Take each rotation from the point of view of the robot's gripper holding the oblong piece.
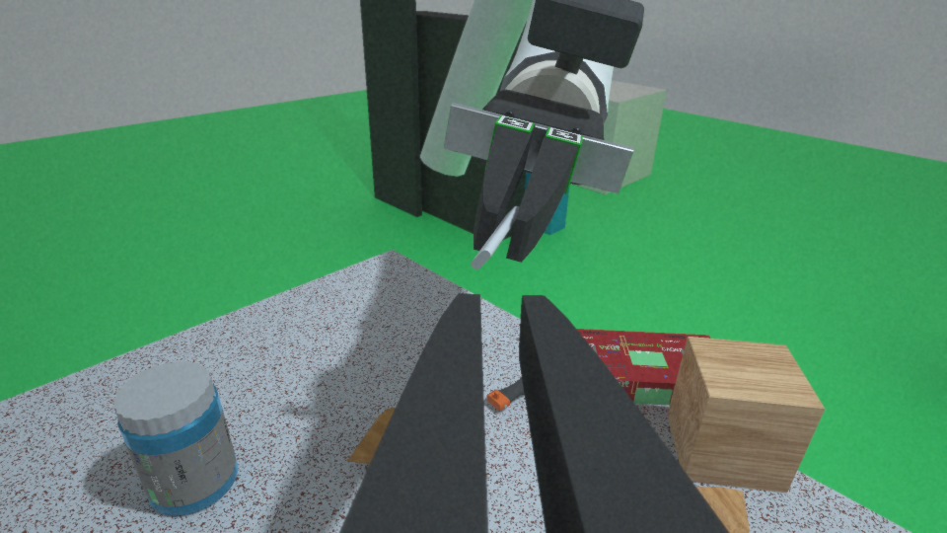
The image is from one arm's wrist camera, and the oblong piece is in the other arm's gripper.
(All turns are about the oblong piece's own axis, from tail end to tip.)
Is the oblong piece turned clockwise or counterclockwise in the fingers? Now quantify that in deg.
Counterclockwise, 28.3°
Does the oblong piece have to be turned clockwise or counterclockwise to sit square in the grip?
Clockwise
